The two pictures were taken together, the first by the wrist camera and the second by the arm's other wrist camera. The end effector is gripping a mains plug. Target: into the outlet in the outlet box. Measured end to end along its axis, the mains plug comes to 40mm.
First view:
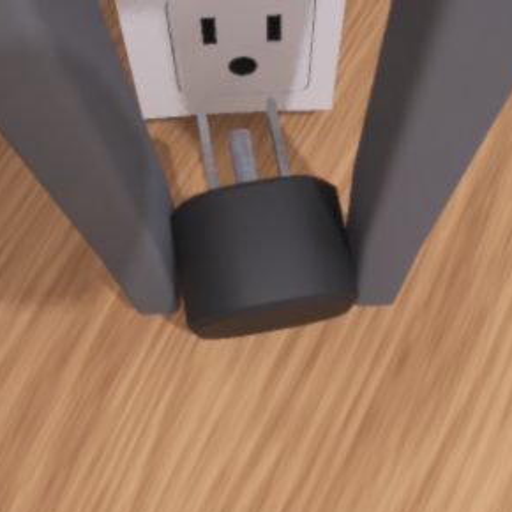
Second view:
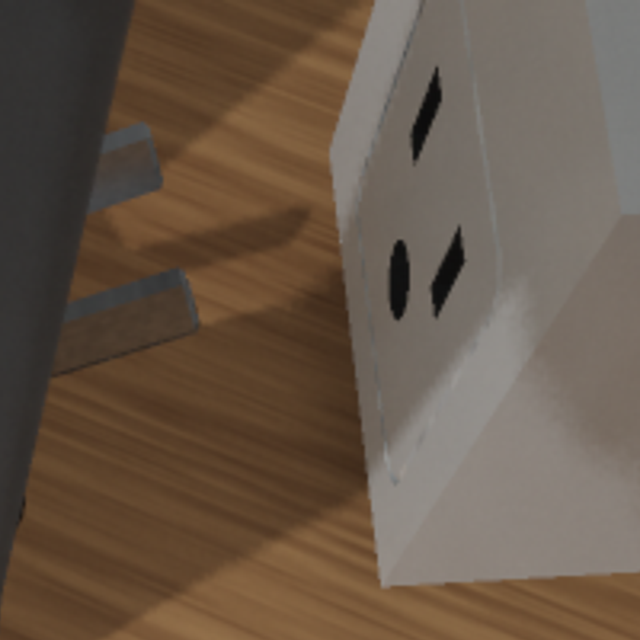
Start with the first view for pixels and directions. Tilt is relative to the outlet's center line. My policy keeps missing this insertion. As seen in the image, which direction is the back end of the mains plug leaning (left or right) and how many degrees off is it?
Right, 8 degrees
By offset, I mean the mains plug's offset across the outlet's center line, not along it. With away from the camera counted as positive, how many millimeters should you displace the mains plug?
-4 mm
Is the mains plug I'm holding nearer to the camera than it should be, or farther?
It's farther than it should be.
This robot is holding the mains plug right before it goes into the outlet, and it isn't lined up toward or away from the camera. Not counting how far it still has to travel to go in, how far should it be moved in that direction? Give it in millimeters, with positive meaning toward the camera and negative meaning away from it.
+4 mm
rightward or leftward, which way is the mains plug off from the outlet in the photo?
leftward
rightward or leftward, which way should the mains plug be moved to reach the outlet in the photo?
rightward
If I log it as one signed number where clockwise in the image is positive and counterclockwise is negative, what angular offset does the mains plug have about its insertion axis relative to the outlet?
-2°
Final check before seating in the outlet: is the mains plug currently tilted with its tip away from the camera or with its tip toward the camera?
It is tilted with its tip 14° toward the camera.
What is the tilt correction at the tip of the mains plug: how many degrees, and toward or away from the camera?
14° away from the camera
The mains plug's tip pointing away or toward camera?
toward
